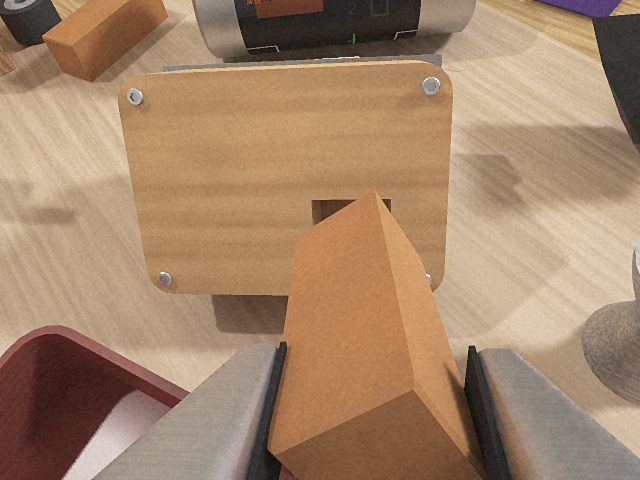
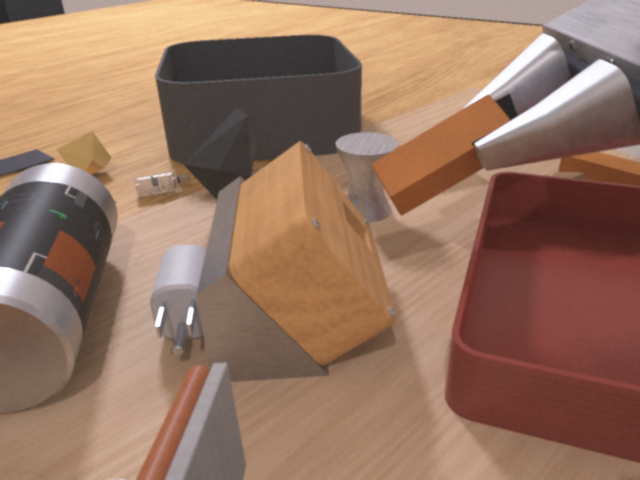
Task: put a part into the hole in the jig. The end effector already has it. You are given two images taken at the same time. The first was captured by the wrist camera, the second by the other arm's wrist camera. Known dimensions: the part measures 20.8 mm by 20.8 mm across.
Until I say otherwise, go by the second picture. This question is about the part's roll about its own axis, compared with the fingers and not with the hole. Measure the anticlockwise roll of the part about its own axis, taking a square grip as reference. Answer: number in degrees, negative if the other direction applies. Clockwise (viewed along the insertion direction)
31
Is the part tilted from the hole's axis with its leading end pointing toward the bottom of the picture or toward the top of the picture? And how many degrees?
3° up
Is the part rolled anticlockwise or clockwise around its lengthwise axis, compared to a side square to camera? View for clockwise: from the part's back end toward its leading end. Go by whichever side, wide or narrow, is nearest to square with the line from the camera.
Clockwise
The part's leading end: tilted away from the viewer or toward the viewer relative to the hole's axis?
Toward
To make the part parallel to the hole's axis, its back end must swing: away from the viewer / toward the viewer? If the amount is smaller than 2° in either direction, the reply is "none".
Toward
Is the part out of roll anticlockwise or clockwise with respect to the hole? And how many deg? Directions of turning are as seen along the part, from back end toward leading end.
32° anticlockwise
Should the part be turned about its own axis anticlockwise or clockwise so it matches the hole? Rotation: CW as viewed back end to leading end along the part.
Clockwise
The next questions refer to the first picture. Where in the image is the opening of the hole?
(351, 236)
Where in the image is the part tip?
(359, 246)
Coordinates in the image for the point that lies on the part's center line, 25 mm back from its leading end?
(365, 305)
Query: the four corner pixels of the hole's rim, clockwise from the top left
(311, 199), (390, 199), (390, 272), (314, 271)
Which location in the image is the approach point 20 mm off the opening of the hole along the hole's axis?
(347, 265)
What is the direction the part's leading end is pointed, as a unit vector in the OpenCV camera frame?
[0.03, -0.44, 0.90]
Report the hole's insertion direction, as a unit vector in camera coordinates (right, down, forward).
[0.11, -0.35, 0.93]
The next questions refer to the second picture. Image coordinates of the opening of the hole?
(356, 225)
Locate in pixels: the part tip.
(385, 190)
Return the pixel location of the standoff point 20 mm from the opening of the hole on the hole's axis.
(391, 202)
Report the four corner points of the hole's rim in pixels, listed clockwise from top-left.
(342, 199), (366, 229), (372, 251), (346, 220)
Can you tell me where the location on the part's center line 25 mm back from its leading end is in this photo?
(432, 163)
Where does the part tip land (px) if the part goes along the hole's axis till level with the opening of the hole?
(349, 214)
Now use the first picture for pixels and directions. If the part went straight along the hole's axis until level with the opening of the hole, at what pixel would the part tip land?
(361, 218)
